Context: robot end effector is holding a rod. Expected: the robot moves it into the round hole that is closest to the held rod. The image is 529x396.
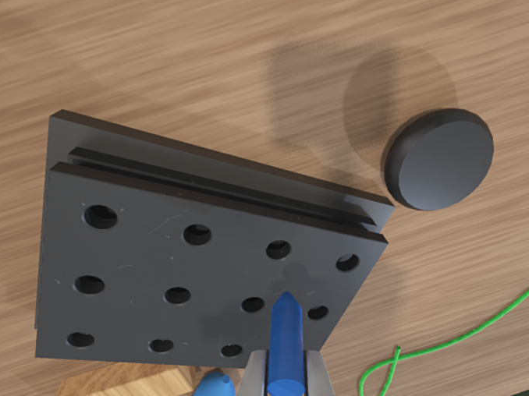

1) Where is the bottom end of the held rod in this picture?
(286, 294)
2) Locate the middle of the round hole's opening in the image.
(278, 250)
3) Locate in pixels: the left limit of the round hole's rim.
(266, 253)
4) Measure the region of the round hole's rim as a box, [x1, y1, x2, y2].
[265, 241, 290, 260]
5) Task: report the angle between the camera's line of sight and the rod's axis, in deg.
50.5°
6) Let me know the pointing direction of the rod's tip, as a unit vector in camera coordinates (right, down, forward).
[0.01, -0.44, 0.90]
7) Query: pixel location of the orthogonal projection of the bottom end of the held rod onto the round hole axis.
(285, 288)
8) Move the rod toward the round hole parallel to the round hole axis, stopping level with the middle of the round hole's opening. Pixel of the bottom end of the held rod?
(279, 257)
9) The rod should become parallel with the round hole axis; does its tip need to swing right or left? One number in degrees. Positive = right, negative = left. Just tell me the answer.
-9.6
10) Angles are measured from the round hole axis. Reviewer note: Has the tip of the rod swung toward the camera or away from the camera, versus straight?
The tip has swung 1.7° away from the camera.
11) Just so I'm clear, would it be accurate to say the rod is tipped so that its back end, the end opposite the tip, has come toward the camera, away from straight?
Yes
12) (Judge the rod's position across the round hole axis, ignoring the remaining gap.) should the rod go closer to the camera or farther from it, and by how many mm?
closer to the camera, 3.8 mm
